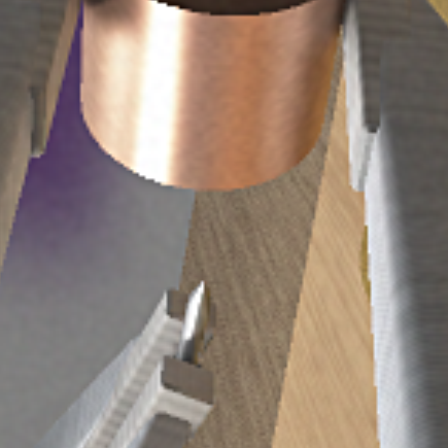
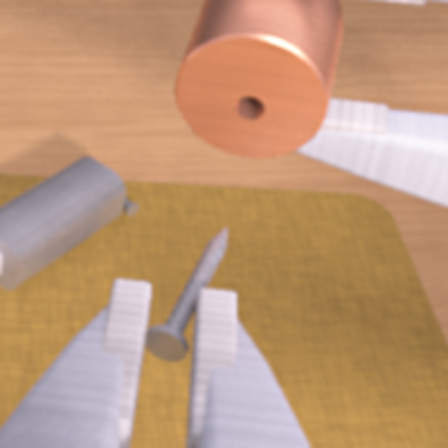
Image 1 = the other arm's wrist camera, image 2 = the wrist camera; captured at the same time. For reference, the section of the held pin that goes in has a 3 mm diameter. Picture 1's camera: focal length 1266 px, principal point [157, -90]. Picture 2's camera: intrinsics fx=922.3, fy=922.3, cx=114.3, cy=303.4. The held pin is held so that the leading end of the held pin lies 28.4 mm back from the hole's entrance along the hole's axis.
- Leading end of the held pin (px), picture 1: [204, 282]
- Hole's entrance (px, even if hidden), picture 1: [215, 104]
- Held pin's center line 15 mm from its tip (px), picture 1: [190, 341]
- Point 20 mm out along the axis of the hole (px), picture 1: [201, 227]
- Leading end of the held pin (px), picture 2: [226, 228]
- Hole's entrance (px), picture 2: [250, 108]
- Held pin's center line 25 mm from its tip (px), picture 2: [168, 340]
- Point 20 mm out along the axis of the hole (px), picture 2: [228, 185]
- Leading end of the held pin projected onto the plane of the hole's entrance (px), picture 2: [256, 114]
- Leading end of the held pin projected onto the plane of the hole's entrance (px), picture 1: [224, 113]
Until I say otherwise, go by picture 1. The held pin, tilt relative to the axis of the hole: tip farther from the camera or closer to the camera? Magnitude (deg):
Closer, 9 degrees
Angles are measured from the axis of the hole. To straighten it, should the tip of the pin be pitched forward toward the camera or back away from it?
The tip should be pitched back away from the camera.
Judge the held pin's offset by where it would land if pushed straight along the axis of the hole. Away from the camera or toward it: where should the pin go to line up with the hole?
Away from it
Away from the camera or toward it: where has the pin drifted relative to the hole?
Toward it
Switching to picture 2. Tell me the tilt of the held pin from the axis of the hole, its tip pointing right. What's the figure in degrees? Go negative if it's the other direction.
+9
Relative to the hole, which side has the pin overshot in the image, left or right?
Right
